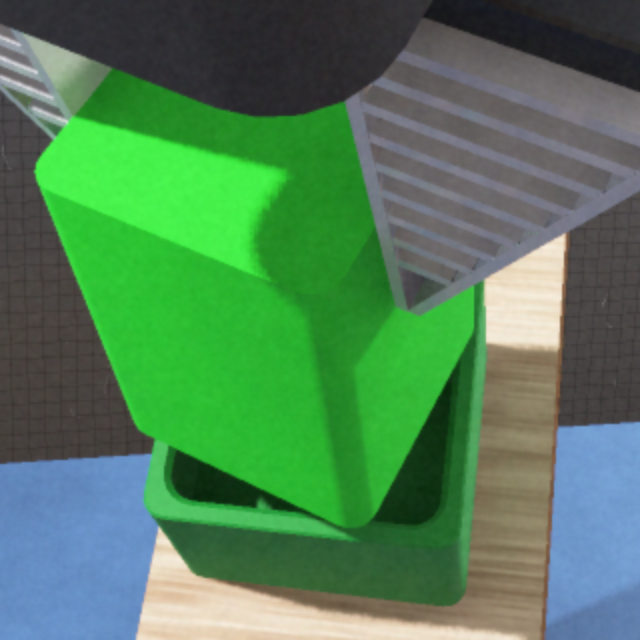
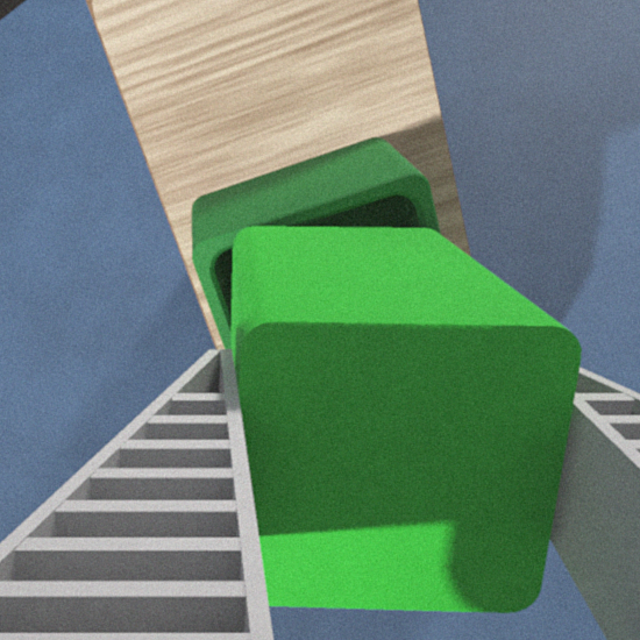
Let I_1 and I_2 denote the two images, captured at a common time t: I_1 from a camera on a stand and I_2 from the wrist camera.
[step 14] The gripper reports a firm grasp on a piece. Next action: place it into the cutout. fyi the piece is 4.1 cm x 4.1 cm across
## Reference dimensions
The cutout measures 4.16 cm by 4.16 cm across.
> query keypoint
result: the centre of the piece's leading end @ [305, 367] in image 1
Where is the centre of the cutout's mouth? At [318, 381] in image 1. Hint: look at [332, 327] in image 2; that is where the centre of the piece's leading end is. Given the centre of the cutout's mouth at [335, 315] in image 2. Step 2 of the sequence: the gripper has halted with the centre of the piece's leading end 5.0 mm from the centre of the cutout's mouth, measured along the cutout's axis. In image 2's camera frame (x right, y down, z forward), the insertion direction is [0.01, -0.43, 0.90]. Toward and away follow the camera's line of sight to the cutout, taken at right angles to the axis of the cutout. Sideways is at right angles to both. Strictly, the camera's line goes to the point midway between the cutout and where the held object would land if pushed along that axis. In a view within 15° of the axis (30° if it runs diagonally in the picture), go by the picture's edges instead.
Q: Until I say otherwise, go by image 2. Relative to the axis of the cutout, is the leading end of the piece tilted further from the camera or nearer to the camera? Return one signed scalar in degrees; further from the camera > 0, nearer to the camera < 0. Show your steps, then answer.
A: Leading end at [332, 327]
50 mm back along its center line: [380, 438]
If it were straight, that would be at [390, 475]
The difference has a component of 36.3 px nearer to the camera
At about 5.76 px/mm, that's 36.3 / 5.76 = 6.3 mm
Its tail end leans asin(6.3 / 50) = 7° that way, so its leading end points further from the camera
So: +7

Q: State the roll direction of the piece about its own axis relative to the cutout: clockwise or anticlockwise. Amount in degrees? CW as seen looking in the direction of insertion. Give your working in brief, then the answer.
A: Across its leading end, its midline runs from [231, 325] to [435, 329]
Matched to the cutout, that would run from [236, 357] to [432, 296]
So it's rolled about 19° clockwise
So: Clockwise, 19°
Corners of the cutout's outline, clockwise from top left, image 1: [213, 253], [463, 273], [437, 526], [164, 495]
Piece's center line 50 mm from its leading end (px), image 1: [267, 168]
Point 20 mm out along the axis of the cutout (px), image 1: [303, 328]
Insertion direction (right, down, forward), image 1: [0.12, 0.52, 0.85]
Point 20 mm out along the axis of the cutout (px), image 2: [353, 359]
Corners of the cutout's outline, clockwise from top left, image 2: [208, 257], [412, 190], [454, 369], [268, 423]
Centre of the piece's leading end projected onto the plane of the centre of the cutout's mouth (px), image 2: [328, 317]
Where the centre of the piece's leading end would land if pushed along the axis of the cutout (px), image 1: [309, 380]

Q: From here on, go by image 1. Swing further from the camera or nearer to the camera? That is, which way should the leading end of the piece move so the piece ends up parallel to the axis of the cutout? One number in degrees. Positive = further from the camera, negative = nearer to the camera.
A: +7

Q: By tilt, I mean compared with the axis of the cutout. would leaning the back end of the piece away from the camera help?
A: no
